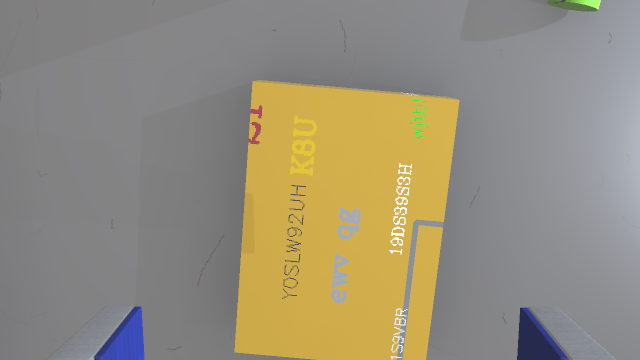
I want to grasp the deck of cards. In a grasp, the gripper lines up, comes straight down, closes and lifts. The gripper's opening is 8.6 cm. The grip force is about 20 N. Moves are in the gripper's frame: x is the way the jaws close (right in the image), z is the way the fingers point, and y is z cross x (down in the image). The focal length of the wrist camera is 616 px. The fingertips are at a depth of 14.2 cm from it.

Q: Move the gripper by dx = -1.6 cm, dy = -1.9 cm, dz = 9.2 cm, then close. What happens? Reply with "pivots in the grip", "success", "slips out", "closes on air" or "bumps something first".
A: bumps something first

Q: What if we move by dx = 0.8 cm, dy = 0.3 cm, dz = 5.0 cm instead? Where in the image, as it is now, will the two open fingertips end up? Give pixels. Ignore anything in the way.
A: [217, 283] and [494, 284]

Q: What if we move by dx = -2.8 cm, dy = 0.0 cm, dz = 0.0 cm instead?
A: [25, 344] and [396, 345]

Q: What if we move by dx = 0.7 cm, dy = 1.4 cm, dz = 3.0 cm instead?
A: [201, 344] and [505, 345]

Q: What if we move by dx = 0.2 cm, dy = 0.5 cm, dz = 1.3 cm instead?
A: [169, 341] and [508, 342]

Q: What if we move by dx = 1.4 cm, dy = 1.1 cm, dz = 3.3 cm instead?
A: [228, 329] and [530, 330]
